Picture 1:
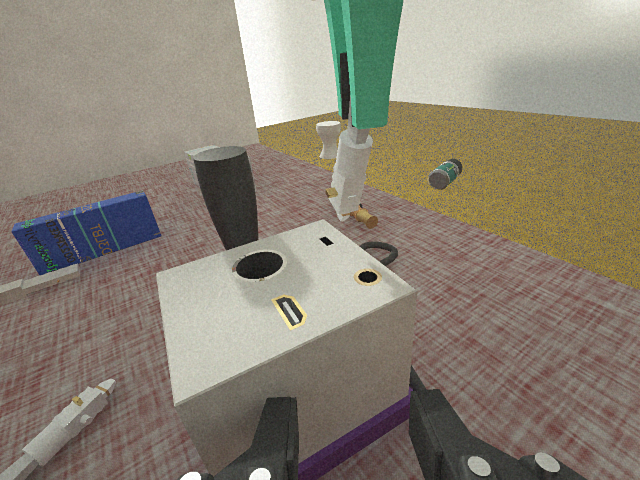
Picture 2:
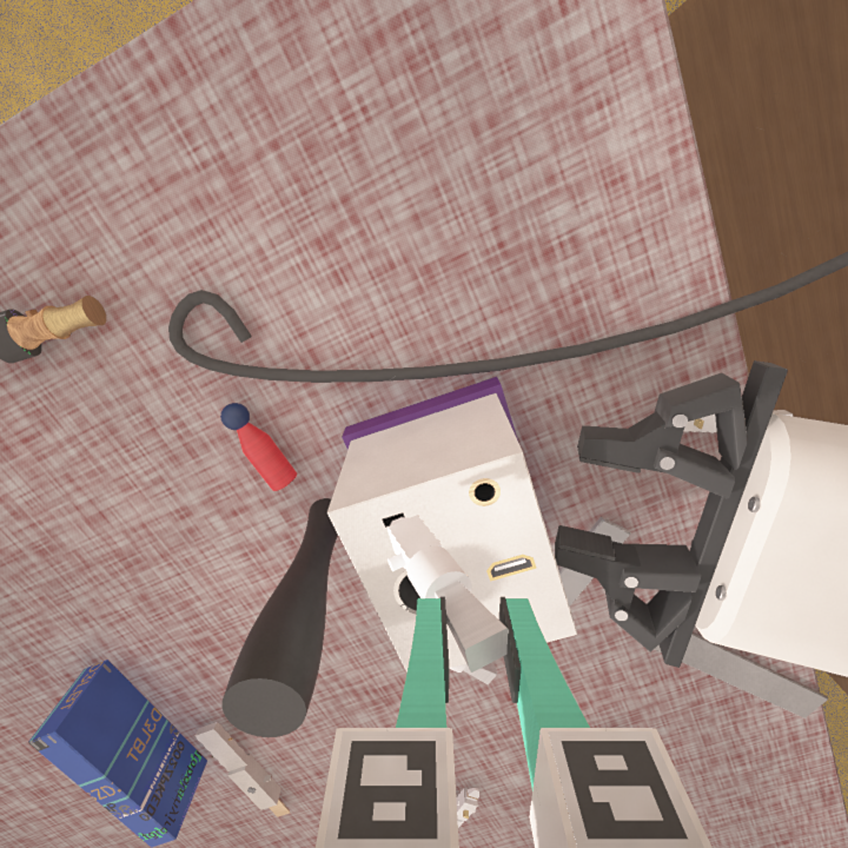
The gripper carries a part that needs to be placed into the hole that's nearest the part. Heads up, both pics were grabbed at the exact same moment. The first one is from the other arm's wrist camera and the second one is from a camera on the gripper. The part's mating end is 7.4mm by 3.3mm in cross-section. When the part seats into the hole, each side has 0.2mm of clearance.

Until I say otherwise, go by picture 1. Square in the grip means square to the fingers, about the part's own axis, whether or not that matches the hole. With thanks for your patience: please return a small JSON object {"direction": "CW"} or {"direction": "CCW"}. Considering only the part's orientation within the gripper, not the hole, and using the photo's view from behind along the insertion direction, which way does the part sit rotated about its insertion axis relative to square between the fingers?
{"direction": "CCW"}

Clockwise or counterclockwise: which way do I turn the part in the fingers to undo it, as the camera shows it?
clockwise

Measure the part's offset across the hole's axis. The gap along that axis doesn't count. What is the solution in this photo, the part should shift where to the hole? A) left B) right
A

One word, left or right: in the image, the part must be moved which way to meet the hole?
left

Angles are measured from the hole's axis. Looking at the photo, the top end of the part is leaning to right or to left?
right

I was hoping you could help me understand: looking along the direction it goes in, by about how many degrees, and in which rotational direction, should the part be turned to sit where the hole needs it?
6° counterclockwise

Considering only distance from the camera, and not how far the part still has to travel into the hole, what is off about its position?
It is too close to the camera

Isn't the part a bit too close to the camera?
Yes

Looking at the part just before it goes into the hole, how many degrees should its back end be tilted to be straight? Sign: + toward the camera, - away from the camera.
-19°

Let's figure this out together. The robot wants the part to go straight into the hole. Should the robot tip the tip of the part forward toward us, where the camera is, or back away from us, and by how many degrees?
Forward toward us, 19 degrees.

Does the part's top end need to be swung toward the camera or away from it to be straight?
The top end needs to be swung away from the camera.
